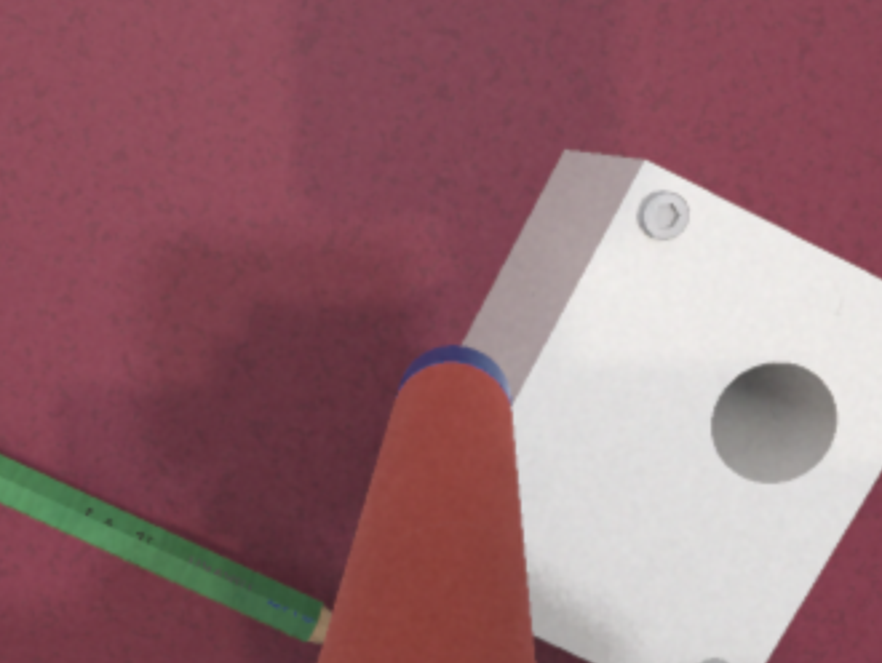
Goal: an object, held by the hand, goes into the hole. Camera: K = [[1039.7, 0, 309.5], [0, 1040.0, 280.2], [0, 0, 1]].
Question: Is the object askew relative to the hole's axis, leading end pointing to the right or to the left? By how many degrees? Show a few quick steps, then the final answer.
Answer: Leading end at x=454, y=397
50 mm back along its center line: x=437, y=565
If it were straight, that would be at x=537, y=559
The difference has a component of 97.7 px to the left
At about 12.08 px/mm, that's 97.7 / 12.08 = 8.1 mm
Its back end leans asin(8.1 / 50) = 9° that way, so its leading end points to the right
Answer: 9° right

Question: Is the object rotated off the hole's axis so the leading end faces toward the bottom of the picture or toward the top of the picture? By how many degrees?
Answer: 1° up

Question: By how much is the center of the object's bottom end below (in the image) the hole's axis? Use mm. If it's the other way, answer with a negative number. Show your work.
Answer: Leading end at x=454, y=397, hole at x=774, y=423
Gap along the axis ≈ 9.9 mm
Pushed straight in, it lands at x=444, y=378
Its miss has a component of 44.4 px toward the top of the picture
Scale that way ≈ 6.95 px/mm
Offset = 44.4 / 6.95 = 6.4 mm
Answer: -6.4
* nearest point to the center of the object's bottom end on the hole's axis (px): x=807, y=445
